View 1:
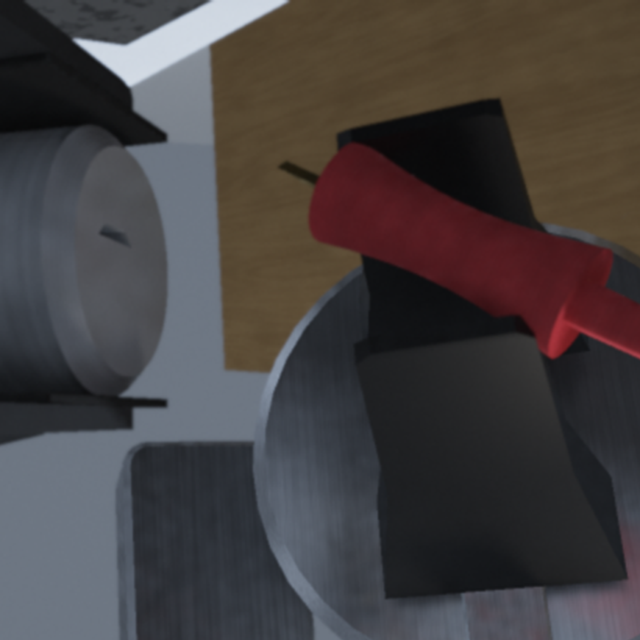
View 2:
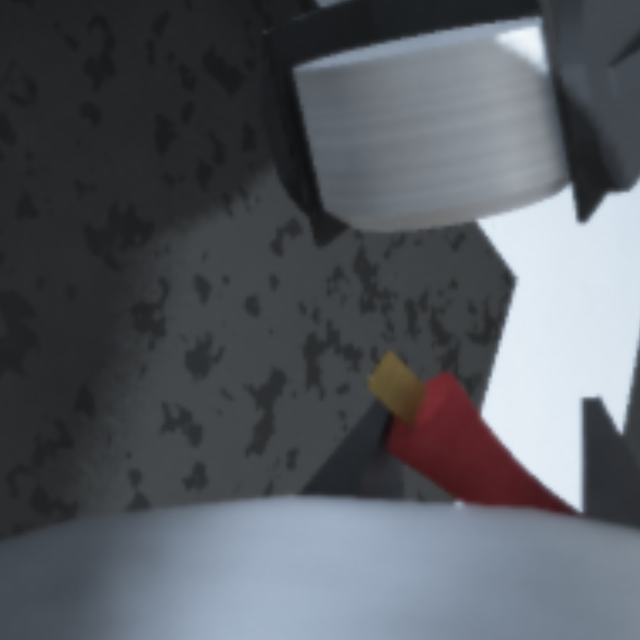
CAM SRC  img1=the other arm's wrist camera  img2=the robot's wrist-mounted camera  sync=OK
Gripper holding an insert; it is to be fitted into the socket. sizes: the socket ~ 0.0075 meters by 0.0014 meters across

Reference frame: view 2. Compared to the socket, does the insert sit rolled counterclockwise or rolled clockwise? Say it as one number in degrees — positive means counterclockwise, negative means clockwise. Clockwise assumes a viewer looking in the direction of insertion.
1
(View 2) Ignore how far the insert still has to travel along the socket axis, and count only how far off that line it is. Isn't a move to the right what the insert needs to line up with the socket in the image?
Yes
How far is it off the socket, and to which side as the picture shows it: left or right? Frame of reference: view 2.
10.8 mm to the left
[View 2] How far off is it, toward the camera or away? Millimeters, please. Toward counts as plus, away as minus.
+5.3 mm
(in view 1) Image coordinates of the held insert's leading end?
(293, 170)
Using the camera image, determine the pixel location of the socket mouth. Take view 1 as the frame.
(115, 234)
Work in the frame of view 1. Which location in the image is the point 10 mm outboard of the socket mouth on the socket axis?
(215, 228)
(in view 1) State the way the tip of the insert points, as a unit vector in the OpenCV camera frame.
[-0.76, -0.48, 0.44]
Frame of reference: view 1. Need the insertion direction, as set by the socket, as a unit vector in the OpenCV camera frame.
[-0.96, 0.00, 0.28]
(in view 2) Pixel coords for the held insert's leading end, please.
(374, 369)
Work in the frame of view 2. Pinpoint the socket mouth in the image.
(446, 194)
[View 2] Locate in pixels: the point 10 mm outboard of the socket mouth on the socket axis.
(464, 285)
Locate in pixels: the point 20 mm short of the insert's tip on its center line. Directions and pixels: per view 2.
(504, 496)
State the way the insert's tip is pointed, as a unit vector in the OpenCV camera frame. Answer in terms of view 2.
[-0.65, -0.65, -0.40]
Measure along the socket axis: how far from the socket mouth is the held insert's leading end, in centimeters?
1.51 cm
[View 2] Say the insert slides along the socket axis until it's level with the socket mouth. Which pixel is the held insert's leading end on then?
(341, 227)
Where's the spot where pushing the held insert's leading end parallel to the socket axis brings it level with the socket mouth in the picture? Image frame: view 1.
(153, 181)
